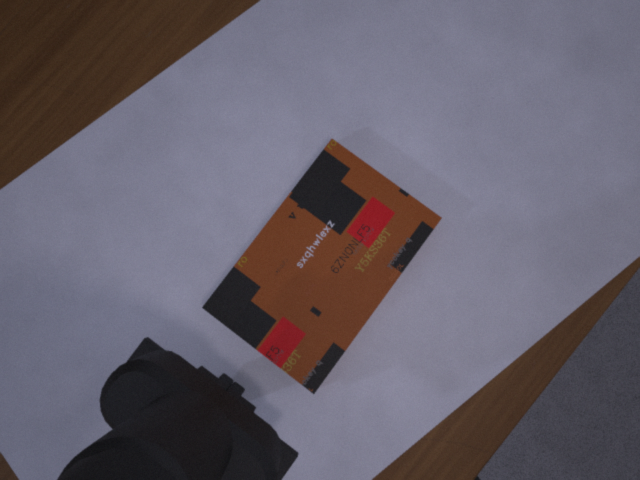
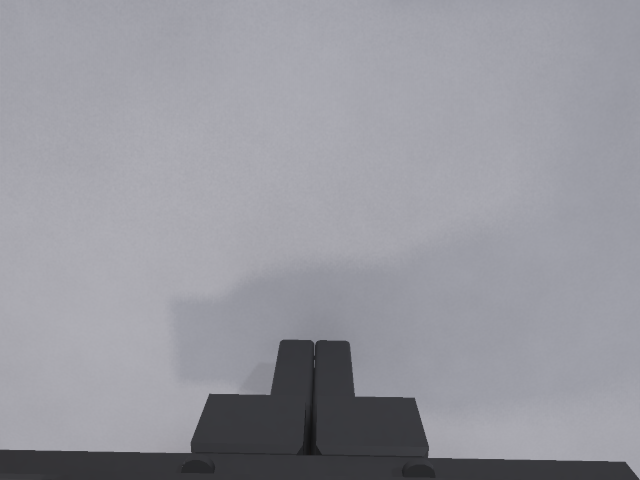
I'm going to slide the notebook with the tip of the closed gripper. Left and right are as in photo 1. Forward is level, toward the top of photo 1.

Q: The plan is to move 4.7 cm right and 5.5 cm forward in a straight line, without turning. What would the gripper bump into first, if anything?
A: The notebook
